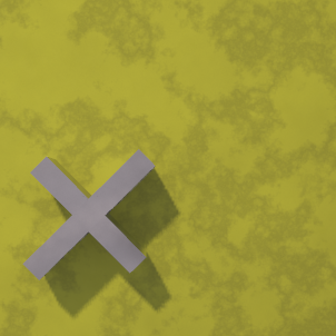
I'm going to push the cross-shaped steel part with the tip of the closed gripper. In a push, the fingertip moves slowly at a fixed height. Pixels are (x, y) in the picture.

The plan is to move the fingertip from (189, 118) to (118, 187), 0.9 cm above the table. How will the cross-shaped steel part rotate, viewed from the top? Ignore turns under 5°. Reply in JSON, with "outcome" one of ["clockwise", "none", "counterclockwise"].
{"outcome": "none"}
